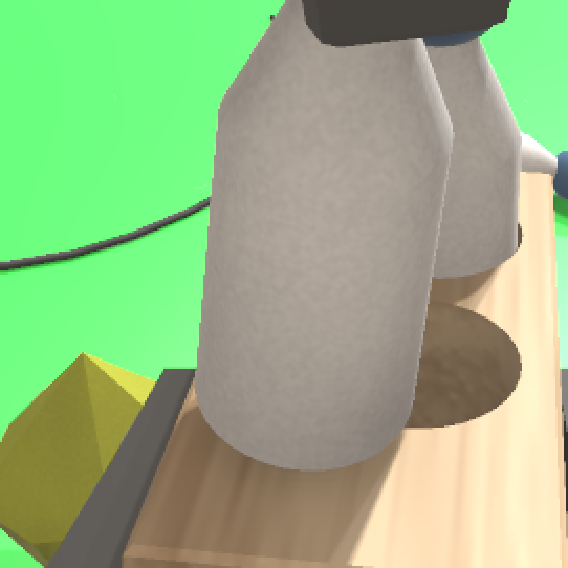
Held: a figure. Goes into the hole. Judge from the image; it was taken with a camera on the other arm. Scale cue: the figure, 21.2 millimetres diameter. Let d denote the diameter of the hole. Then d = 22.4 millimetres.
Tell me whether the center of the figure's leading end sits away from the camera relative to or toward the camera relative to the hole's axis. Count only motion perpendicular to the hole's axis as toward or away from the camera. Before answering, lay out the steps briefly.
Leading end at (304, 387), hole at (413, 358)
Gap along the axis ≈ 2.4 mm
Pushed straight in, it lands at (304, 410)
Its miss has a component of 53.0 px toward the camera
Scale that way ≈ 6.16 px/mm
Offset = 53.0 / 6.16 = 8.6 mm
Final answer: Toward

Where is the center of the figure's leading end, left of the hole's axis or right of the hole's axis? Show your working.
Leading end at (304, 387), hole at (413, 358)
Gap along the axis ≈ 2.4 mm
Pushed straight in, it lands at (304, 410)
Its miss has a component of 108.4 px left
Scale that way ≈ 9.95 px/mm
Offset = 108.4 / 9.95 = 10.9 mm
Final answer: Left

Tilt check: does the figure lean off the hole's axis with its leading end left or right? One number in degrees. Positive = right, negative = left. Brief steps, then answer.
Leading end at (304, 387)
30 mm back along its center line: (336, 118)
If it were straight, that would be at (306, 97)
The difference has a component of 32.0 px right
At about 10.98 px/mm, that's 32.0 / 10.98 = 2.9 mm
Its rear end leans asin(2.9 / 30) = 6° that way, so its leading end points left
Final answer: -6

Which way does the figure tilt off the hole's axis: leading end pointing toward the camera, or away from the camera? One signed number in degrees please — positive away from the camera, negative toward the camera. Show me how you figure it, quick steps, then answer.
Leading end at (304, 387)
30 mm back along its center line: (336, 118)
If it were straight, that would be at (306, 97)
The difference has a component of 17.2 px toward the camera
At about 4.57 px/mm, that's 17.2 / 4.57 = 3.8 mm
Its rear end leans asin(3.8 / 30) = 7° that way, so its leading end points away from the camera
Final answer: 7
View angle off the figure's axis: 48 deg
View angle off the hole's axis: 56 deg
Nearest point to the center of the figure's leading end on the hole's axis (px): (413, 337)
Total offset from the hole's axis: 13.9 mm
